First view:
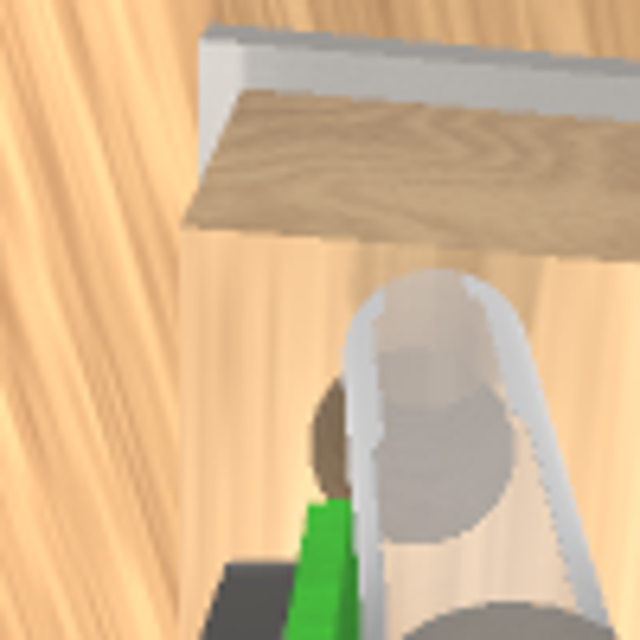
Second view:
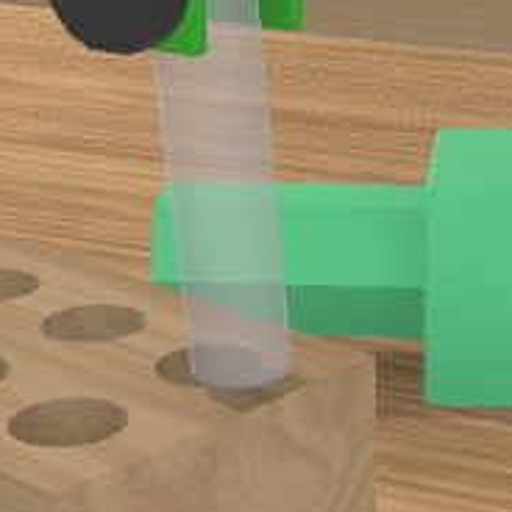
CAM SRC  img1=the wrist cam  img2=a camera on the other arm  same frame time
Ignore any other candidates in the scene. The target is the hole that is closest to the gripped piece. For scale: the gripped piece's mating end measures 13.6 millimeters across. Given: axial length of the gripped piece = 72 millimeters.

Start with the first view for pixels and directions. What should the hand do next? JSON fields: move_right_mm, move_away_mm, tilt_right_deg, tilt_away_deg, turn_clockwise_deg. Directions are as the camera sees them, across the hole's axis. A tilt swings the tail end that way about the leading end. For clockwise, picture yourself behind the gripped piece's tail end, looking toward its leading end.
{"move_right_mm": -1.3, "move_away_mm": 7.8, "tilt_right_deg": -4, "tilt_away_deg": -1, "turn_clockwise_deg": 0}
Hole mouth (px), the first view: (412, 449)
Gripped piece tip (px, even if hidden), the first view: (435, 357)
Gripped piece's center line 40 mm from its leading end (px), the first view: (476, 584)
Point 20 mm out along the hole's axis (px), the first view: (405, 552)
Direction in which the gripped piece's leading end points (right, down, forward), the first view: [-0.11, -0.51, 0.85]
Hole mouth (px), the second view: (210, 365)
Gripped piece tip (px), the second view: (242, 371)
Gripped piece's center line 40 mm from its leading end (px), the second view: (211, 89)
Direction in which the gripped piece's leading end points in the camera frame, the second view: [0.05, 0.91, 0.41]
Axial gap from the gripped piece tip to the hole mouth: 1.6 mm
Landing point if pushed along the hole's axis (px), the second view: (242, 382)
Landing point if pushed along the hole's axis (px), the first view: (436, 350)
